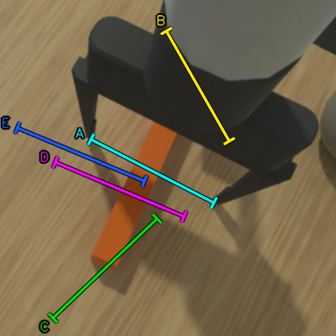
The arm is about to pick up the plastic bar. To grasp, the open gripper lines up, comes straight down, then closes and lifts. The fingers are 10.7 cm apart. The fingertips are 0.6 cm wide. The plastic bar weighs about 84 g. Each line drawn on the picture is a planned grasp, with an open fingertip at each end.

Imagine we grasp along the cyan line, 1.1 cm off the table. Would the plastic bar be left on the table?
No.
